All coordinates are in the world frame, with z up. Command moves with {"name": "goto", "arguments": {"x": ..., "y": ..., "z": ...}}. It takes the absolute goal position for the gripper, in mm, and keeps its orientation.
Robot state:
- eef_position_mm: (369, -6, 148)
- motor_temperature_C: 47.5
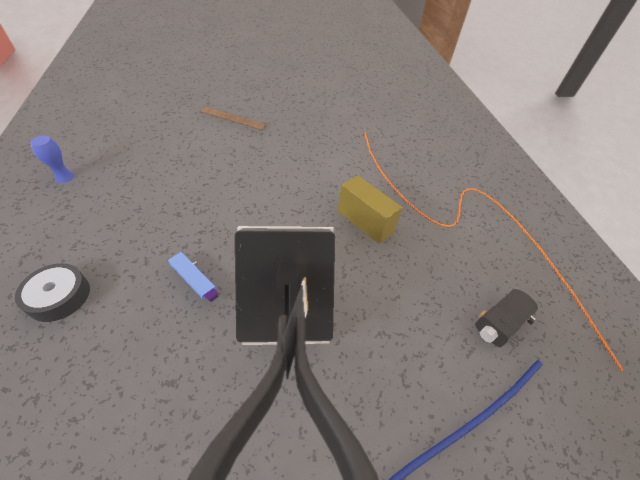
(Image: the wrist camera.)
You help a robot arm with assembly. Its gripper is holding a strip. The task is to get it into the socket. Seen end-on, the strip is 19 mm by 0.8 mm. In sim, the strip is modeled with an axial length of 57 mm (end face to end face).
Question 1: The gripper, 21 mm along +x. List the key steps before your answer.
Now at (369, -6, 148)
Move by (21, 0, 0)
x: 369 + 21 = 390
y: -6 + 0 = -6
z: 148 + 0 = 148
=> {"name": "goto", "arguments": {"x": 390, "y": -6, "z": 148}}
